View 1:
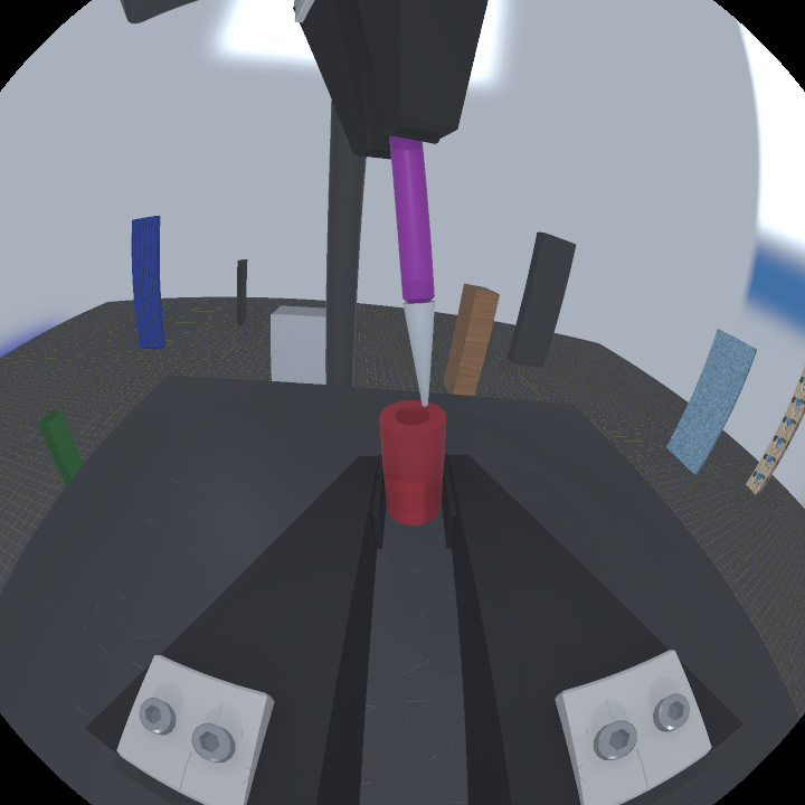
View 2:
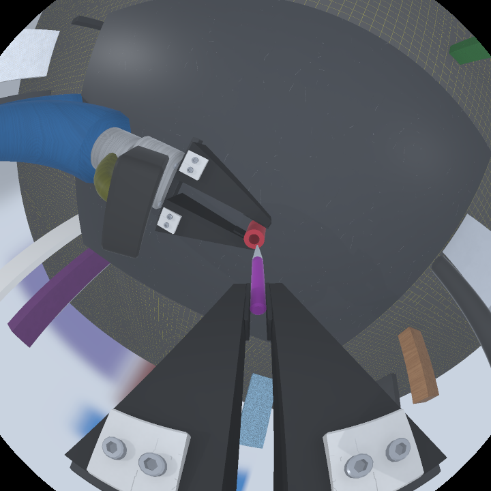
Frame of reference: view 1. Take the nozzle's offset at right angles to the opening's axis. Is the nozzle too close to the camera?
No.
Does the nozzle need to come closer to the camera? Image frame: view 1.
Yes.
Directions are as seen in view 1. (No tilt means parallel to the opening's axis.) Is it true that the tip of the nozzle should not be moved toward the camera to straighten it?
Yes
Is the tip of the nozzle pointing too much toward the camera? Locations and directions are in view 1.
Yes
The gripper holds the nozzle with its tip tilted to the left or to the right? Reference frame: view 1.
The tip is tilted to the right.
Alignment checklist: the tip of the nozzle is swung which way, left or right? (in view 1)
right
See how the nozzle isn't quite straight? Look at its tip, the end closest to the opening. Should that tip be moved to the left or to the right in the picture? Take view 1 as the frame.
Left
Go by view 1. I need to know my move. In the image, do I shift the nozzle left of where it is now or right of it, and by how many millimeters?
Left of it, 2.9 mm
